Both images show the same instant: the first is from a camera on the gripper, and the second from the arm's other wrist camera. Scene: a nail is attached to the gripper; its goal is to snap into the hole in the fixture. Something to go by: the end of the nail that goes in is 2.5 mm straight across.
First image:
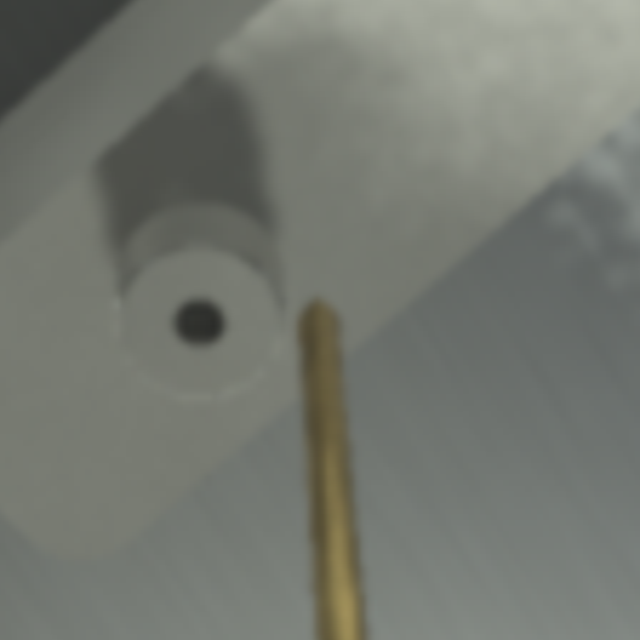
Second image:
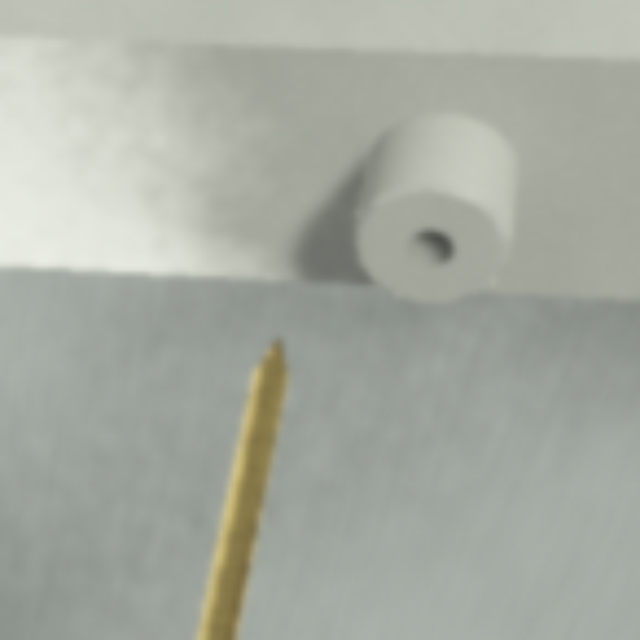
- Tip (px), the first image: (316, 299)
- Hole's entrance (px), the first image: (199, 323)
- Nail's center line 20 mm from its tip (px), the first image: (326, 432)
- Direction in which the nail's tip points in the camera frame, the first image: [-0.01, -0.37, 0.93]
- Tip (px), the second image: (279, 340)
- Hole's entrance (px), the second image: (430, 248)
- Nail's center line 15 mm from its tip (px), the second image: (245, 501)
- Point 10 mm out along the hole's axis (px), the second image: (414, 347)
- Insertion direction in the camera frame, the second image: [0.20, -0.80, 0.56]
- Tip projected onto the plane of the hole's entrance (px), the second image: (300, 234)
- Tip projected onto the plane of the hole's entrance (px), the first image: (311, 238)

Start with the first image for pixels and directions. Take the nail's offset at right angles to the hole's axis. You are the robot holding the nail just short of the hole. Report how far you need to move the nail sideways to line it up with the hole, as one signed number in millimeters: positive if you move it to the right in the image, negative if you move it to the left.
-7 mm

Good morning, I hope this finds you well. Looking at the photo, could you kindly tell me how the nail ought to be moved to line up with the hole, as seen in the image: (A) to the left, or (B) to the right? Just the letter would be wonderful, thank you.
A

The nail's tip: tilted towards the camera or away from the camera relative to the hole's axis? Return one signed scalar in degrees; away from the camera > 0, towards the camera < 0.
0

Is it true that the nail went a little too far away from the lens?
No

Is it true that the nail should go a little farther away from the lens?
Yes
